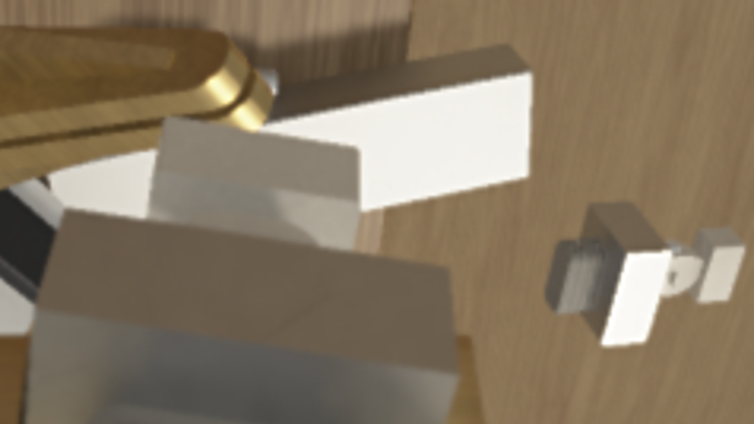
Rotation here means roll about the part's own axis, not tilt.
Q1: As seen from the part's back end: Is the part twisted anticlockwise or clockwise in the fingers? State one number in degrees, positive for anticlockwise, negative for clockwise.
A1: -8

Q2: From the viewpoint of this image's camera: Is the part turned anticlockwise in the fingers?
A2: No

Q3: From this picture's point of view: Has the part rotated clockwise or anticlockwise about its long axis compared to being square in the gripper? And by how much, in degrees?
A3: 8 degrees clockwise

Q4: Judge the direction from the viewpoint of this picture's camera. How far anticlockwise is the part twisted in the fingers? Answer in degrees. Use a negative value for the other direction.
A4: -8
